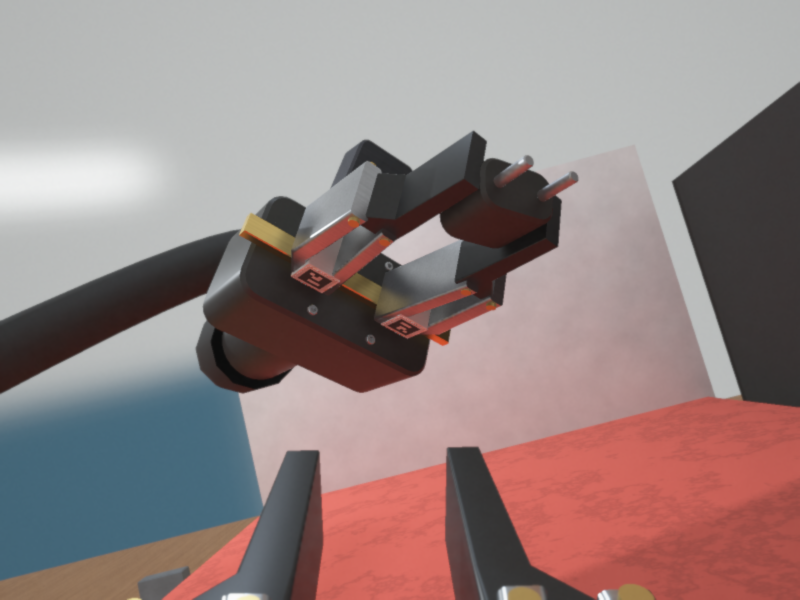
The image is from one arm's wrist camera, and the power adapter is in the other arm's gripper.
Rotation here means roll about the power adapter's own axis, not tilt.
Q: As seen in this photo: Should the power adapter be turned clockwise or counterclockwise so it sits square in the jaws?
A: Clockwise
